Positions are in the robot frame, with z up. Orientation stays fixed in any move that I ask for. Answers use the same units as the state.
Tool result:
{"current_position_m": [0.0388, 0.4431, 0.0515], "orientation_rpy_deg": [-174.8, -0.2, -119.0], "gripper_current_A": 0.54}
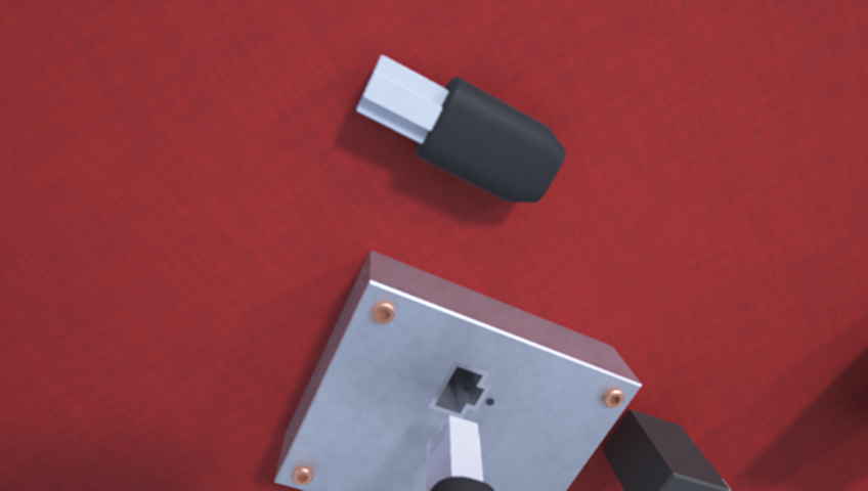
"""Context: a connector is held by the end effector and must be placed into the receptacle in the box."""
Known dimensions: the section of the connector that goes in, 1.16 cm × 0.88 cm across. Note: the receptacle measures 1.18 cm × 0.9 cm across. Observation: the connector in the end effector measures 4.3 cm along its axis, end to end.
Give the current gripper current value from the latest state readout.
0.54 A
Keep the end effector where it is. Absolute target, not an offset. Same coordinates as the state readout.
[0.0388, 0.4431, 0.0515]
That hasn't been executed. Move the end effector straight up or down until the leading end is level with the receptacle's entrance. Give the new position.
[0.0388, 0.4431, 0.0413]
